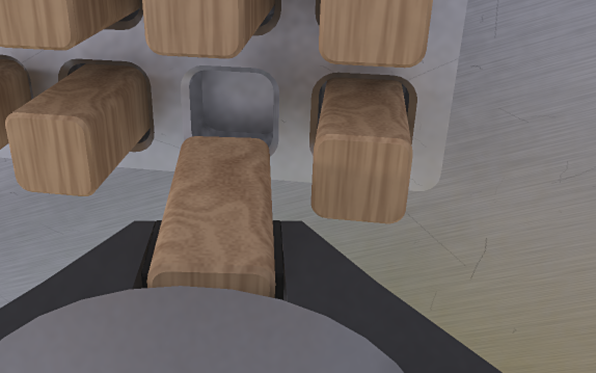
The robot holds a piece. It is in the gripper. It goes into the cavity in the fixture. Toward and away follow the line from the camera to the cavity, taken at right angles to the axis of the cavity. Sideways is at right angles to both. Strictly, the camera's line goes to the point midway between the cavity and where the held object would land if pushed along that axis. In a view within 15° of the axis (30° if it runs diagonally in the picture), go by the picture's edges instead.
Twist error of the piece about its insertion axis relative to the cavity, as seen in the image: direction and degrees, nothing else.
clockwise 2°
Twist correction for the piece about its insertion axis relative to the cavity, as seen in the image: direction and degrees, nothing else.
counterclockwise 2°
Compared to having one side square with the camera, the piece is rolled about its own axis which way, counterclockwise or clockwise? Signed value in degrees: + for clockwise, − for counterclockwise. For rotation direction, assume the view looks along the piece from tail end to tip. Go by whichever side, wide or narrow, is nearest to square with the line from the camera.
-4
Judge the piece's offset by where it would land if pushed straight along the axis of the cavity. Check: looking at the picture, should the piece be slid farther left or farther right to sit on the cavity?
Farther left
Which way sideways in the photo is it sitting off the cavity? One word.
right
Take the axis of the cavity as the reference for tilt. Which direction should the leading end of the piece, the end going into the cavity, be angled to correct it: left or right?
right
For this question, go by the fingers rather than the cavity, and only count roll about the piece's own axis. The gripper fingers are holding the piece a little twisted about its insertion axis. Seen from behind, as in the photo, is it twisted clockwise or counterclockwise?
Clockwise
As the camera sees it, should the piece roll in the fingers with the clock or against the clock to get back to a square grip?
against the clock
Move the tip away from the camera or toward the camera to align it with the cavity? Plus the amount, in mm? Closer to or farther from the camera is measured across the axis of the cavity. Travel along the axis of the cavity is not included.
toward, 3.1 mm
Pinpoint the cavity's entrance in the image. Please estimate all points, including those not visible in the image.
(229, 114)
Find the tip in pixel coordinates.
(225, 174)
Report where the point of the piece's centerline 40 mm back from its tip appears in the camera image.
(215, 273)
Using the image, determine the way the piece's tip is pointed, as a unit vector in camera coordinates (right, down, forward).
[0.00, -0.46, 0.89]
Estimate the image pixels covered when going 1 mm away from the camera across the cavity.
3.1
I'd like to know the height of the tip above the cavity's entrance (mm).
26.9 mm
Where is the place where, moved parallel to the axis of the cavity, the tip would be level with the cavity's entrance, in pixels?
(244, 133)
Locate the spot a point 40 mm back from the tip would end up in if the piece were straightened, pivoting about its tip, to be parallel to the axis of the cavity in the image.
(180, 267)
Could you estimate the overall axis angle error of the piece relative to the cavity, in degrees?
10°
